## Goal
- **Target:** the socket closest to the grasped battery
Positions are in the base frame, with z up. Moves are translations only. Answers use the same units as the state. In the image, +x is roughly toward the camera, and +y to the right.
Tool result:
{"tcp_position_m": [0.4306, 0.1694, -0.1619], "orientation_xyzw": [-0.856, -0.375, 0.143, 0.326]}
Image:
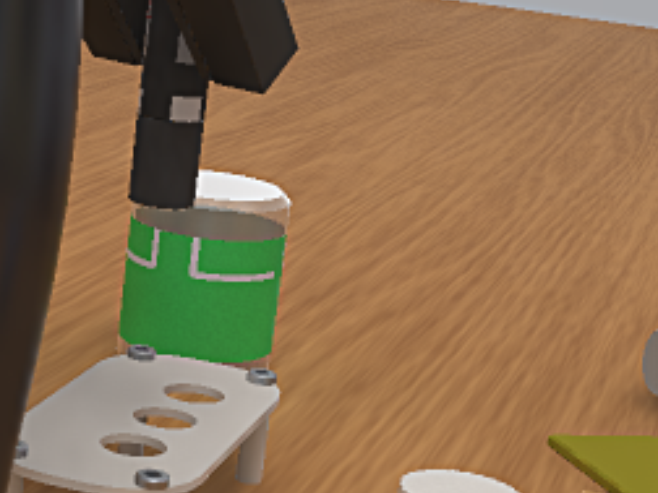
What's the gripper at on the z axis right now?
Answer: -0.1619

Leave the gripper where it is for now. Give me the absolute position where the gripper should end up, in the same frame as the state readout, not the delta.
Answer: [0.4306, 0.1694, -0.1619]
